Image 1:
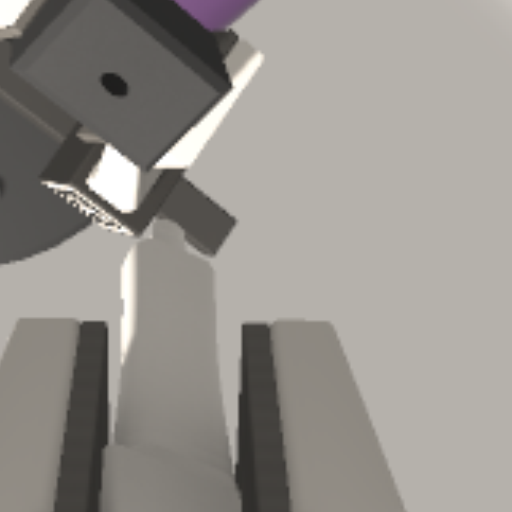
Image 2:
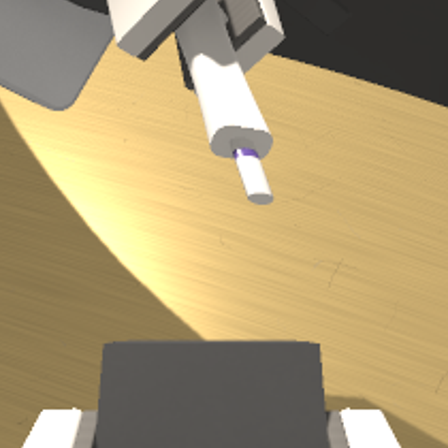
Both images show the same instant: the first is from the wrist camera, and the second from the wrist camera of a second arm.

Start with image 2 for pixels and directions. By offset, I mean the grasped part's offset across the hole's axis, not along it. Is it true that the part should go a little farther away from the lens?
Yes
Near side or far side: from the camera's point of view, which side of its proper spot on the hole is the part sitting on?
Near side
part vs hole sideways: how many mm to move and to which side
7.0 mm, left
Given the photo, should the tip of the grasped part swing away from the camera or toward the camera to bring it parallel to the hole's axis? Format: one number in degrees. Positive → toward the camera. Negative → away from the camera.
-3.2
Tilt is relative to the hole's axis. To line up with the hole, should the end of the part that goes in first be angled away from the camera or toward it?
away
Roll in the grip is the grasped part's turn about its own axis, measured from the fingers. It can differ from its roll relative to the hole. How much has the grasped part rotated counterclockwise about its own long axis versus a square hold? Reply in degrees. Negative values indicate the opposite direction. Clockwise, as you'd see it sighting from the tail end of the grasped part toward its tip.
-24.4
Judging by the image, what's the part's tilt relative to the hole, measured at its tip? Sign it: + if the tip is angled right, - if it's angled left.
10.2°
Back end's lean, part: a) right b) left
b
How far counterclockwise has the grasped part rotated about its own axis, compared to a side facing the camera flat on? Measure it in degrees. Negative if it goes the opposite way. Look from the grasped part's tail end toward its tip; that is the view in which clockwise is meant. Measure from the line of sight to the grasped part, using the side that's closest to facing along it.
34.3
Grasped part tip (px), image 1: [168, 229]
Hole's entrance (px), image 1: [114, 84]
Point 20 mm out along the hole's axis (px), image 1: [124, 156]
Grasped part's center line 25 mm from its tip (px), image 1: [169, 328]
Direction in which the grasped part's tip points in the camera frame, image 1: [-0.01, -0.48, 0.88]
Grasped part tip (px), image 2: [260, 198]
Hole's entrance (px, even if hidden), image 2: [206, 370]
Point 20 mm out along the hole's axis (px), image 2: [207, 240]
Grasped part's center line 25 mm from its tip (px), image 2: [225, 97]
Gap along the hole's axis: 26.5 mm
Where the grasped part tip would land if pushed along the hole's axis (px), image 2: [269, 363]
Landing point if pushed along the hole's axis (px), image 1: [149, 125]
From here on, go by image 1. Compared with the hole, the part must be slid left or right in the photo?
Left
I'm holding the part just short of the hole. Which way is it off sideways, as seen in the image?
Right.
